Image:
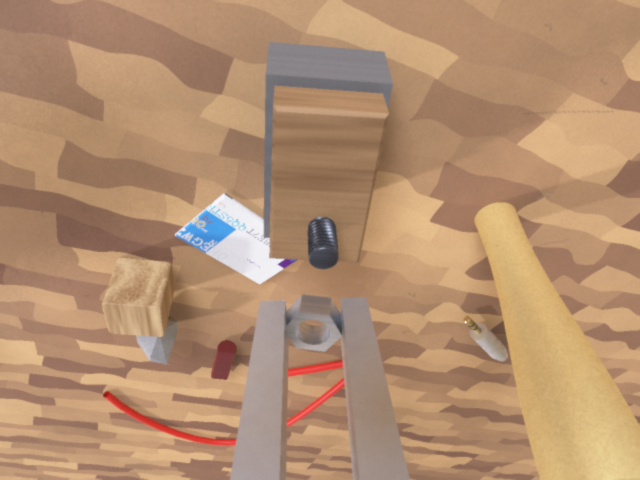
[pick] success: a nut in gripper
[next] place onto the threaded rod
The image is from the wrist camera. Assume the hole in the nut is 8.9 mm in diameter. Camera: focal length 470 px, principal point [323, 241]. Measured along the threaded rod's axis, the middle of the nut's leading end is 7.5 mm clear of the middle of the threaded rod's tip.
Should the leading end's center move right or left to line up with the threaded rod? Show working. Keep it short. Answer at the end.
Leading end at [314, 313], threaded rod at [323, 259]
Gap along the axis ≈ 7.5 mm
Pushed straight on, it lands at [314, 291]
Its miss has a component of 11.1 px left
Scale that way ≈ 3.79 px/mm
Offset = 11.1 / 3.79 = 2.9 mm
Answer: Right
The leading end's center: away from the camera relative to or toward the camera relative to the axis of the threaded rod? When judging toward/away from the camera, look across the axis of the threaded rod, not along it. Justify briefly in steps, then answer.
Leading end at [314, 313], threaded rod at [323, 259]
Gap along the axis ≈ 7.5 mm
Pushed straight on, it lands at [314, 291]
Its miss has a component of 32.1 px away from the camera
Scale that way ≈ 2.64 px/mm
Offset = 32.1 / 2.64 = 12.2 mm
Answer: Away
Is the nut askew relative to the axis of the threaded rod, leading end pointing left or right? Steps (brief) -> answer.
Leading end at [314, 313]
10 mm back along its center line: [311, 342]
If it were straight, that would be at [315, 345]
The difference has a component of 4.4 px left
At about 4.1 px/mm, that's 4.4 / 4.1 = 1.1 mm
Its tail end leans asin(1.1 / 10) = 6° that way, so its leading end points right
Answer: Right
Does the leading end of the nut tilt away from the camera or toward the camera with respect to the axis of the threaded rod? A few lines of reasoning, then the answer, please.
If it were straight, the nut would be seen about 50° from end-on
It's seen about 44° from end-on
Its tail end leans 50 - 44 = 6° toward the camera, so its leading end points away from the camera
Answer: Away
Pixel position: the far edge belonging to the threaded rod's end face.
[324, 269]
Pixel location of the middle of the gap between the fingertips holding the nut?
[313, 315]
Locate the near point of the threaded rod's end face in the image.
[323, 248]
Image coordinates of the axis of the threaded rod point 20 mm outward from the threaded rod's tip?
[327, 321]
